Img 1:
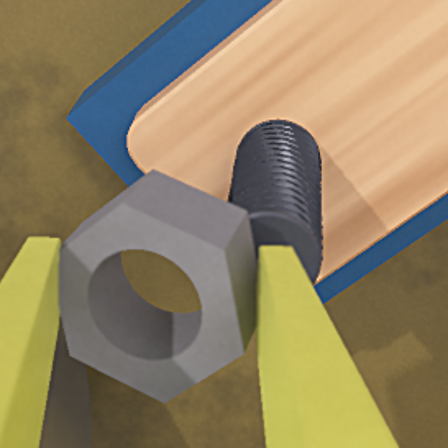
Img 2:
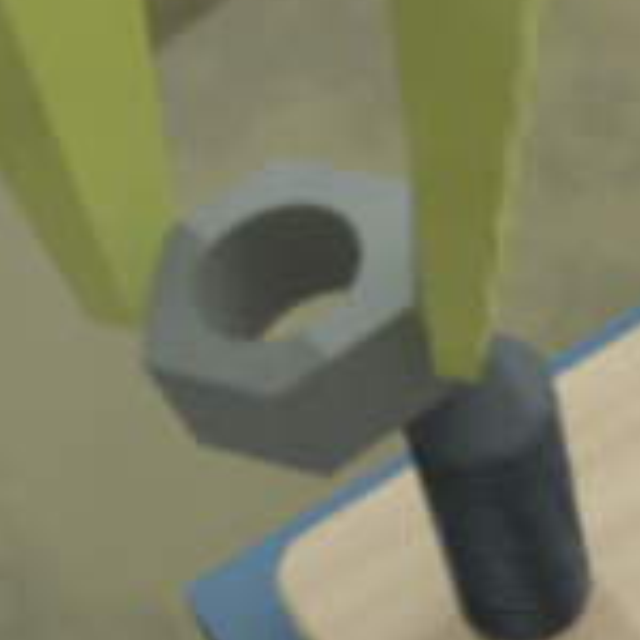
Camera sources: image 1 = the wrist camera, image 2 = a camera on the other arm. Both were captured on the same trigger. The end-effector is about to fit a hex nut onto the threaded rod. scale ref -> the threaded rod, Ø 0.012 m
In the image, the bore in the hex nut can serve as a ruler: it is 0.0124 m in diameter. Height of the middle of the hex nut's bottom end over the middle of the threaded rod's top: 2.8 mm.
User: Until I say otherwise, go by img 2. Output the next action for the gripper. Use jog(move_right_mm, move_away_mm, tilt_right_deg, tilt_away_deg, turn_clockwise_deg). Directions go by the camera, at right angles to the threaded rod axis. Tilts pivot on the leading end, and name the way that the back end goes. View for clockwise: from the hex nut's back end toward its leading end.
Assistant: jog(9.5, -4.5, 8, -5, 0)
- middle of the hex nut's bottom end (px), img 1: (173, 262)
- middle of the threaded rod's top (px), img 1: (269, 259)
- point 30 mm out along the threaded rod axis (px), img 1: (254, 429)
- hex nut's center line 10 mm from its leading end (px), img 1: (144, 304)
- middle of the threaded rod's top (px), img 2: (475, 392)
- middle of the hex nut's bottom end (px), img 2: (328, 358)
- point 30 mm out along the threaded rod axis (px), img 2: (409, 124)
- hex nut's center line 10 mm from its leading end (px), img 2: (277, 272)
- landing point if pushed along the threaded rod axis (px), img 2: (336, 380)
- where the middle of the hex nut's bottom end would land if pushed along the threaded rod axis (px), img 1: (176, 250)

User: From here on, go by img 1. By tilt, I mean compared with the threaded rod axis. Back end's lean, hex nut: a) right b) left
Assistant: b

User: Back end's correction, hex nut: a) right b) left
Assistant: a
